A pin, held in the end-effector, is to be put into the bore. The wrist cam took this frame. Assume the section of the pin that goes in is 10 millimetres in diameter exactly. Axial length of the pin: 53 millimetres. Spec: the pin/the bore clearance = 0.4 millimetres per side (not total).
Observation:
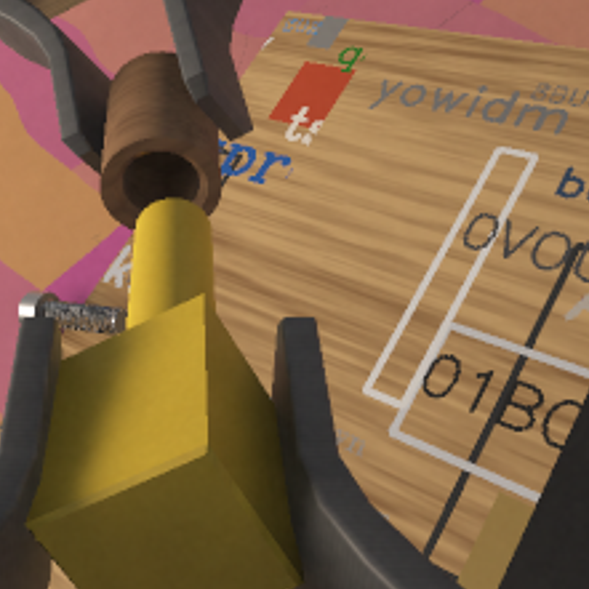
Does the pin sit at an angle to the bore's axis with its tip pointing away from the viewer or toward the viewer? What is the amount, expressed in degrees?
9 degrees away
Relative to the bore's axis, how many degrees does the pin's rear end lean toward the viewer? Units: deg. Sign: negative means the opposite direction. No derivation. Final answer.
9
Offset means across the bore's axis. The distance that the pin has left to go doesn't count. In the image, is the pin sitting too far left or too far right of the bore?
Right
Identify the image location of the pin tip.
(173, 232)
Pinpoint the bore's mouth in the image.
(160, 188)
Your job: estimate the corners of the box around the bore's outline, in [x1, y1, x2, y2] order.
[121, 156, 199, 219]
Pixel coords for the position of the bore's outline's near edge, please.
(161, 156)
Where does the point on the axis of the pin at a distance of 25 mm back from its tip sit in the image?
(171, 348)
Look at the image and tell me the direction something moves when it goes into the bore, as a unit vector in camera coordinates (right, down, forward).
[-0.02, -0.54, 0.84]
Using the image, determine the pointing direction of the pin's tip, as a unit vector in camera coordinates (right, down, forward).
[-0.01, -0.40, 0.92]
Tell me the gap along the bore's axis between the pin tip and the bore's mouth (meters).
0.010
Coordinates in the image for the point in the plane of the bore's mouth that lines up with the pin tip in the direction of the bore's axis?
(173, 187)
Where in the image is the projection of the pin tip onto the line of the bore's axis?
(160, 233)
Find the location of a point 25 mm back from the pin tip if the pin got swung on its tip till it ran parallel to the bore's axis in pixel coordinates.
(173, 376)
